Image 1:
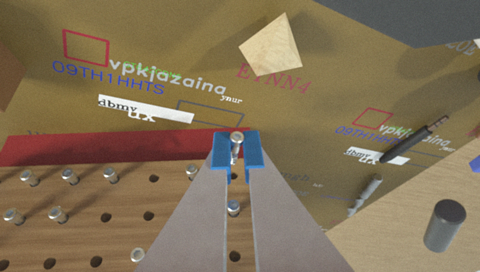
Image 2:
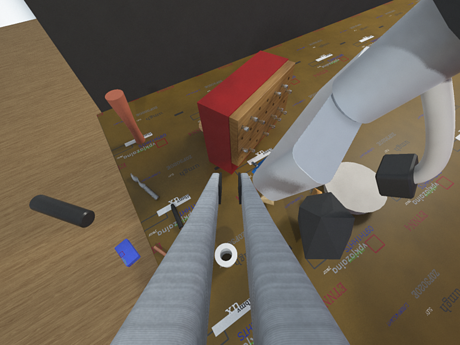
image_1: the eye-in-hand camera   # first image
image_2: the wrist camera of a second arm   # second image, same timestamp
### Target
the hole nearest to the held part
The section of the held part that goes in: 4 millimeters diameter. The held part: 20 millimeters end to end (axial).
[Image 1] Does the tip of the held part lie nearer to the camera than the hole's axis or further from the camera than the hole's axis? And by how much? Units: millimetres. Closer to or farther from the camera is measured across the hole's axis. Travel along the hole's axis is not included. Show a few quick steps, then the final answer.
Image 1: tip at (232, 161), hole at (232, 175)
Image 2: tip at (251, 162), hole at (241, 157)
Let g be the gap along the axis, d the offset away from image 1's camera, and s the offset to the right in image 1
s ≈ 0.1 mm
In image 1 it looks 6.6 mm out along the axis: 0.49 g + 0.87 d = 6.6
In image 2 it looks 16.0 mm out along the axis: 0.94 g + 0.29 d - 0.18 s = 16.0
Solving: g = 17.8 mm, d = -2.4 mm
Final answer: 2.4 mm nearer
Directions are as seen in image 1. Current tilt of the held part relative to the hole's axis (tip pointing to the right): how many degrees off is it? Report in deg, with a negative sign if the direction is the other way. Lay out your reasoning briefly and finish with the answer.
Tip at (232, 161)
20 mm back along its center line: (237, 136)
If it were straight, that would be at (230, 137)
The difference has a component of 6.3 px to the right
At about 2.3 px/mm, that's 6.3 / 2.3 = 2.7 mm
Its back end leans asin(2.7 / 20) = 8° that way, so its tip points to the left
Final answer: -8
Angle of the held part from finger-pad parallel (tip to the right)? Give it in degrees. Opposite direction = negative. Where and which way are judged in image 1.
-8
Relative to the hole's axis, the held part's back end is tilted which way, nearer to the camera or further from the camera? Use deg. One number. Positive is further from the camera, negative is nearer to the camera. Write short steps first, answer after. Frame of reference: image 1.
If it were straight, the held part would be seen about 32° from end-on
It's seen about 33° from end-on
Its back end leans 33 - 32 = 1° further from the camera, so its tip points nearer to the camera
Final answer: +1
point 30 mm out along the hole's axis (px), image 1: (230, 142)
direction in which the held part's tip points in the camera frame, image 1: [-0.12, 0.60, 0.79]
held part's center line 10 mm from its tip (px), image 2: (257, 166)
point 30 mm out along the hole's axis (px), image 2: (258, 166)
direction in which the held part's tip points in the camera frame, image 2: [-0.72, -0.56, 0.41]
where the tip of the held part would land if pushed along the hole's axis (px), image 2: (241, 157)
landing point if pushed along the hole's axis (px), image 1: (233, 179)
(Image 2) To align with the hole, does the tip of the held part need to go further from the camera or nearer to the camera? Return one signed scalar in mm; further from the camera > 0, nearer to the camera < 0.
+2.2
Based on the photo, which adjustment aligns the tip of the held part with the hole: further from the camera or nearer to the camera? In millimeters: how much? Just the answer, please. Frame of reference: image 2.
2.2 mm further
